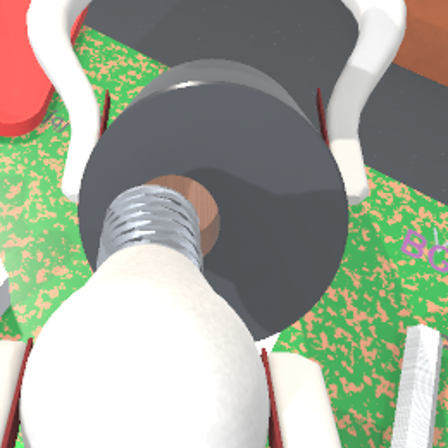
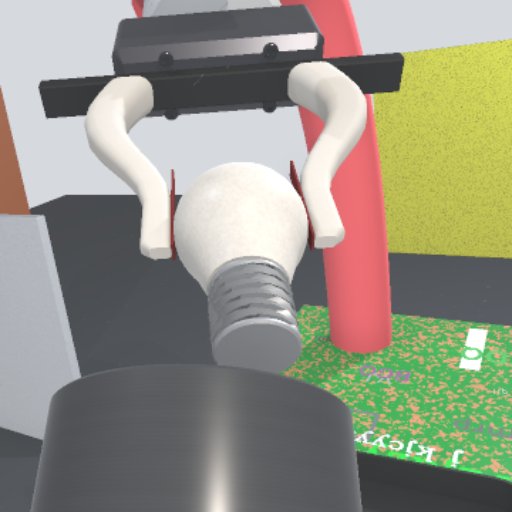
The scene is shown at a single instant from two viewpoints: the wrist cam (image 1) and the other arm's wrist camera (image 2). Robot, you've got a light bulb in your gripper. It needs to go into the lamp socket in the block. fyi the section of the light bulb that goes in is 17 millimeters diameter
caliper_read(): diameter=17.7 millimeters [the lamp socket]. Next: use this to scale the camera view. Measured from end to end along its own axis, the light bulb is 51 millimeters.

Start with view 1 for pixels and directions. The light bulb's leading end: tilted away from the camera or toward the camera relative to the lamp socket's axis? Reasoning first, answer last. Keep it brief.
Leading end at x=151, y=224
30 mm back along its center line: x=146, y=359
If it were straight, that would be at x=128, y=296
The difference has a component of 60.4 px away from the camera
At about 7.38 px/mm, that's 60.4 / 7.38 = 8.2 mm
Its tail end leans asin(8.2 / 30) = 16° that way, so its leading end points toward the camera
Answer: Toward

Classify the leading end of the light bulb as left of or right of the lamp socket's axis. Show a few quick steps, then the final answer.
Leading end at x=151, y=224, lamp socket at x=173, y=221
Gap along the axis ≈ 11.5 mm
Pushed straight in, it lands at x=157, y=204
Its miss has a component of 19.4 px left
Scale that way ≈ 5.28 px/mm
Offset = 19.4 / 5.28 = 3.7 mm
Answer: Left

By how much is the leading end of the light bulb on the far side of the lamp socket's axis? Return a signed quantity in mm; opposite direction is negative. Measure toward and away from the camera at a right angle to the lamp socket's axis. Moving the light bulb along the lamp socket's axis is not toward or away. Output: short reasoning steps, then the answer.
View 1: leading end at x=151, y=224, lamp socket at x=173, y=221
View 2: leading end at x=257, y=352, lamp socket at x=239, y=419
Let g be the gap along the axis, d the offset away from view 1's camera, and s the offset to the right in view 1
s ≈ -3.7 mm
In view 1 it looks 1.3 mm out along the axis: 0.31 g + 0.95 d + 0.04 s = 1.3
In view 2 it looks 11.9 mm out along the axis: 0.96 g - 0.27 d - 0.05 s = 11.9
Solving: g = 11.6 mm, d = -2.3 mm
Answer: -2.3

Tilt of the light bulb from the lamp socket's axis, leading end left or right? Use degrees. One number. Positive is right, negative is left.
-8

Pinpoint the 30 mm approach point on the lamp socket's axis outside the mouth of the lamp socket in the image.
x=159, y=285

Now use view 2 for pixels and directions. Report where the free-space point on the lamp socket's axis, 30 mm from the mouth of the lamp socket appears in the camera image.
x=239, y=272

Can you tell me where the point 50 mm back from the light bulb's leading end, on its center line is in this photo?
x=235, y=194

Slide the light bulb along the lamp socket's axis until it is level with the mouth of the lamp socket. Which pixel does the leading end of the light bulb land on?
x=258, y=415
